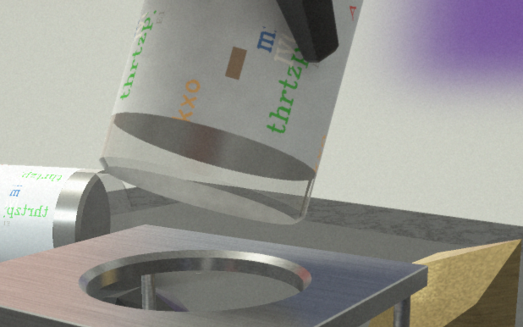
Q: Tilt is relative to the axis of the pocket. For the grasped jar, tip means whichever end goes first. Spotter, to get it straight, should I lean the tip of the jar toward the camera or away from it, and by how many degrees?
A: Away from the camera, 17°
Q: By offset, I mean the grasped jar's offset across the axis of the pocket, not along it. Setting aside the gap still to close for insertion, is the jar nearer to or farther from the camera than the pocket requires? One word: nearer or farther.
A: farther
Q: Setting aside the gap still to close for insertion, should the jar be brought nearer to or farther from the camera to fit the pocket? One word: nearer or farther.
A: nearer
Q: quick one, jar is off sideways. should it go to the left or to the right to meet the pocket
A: to the left
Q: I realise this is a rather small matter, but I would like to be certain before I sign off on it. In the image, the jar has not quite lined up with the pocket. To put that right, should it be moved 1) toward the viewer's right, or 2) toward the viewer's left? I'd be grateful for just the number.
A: 2
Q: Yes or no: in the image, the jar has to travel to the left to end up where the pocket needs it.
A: Yes
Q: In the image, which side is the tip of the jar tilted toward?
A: Left
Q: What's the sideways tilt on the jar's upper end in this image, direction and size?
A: Right, 16°
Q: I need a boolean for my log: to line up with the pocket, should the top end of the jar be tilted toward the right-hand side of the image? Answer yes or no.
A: no
